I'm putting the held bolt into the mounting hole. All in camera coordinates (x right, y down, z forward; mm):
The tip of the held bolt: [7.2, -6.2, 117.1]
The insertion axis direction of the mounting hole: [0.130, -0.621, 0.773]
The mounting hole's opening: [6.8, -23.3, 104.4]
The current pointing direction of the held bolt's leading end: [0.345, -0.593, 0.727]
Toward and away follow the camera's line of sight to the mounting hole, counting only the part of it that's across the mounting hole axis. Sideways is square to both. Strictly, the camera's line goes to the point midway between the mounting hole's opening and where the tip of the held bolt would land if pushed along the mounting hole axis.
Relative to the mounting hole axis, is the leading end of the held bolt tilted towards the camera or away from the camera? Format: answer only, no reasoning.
towards

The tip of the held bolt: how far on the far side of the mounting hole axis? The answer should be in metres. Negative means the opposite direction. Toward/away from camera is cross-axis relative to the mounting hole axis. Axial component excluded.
0.0211

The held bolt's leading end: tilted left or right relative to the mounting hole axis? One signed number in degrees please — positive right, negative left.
12.6
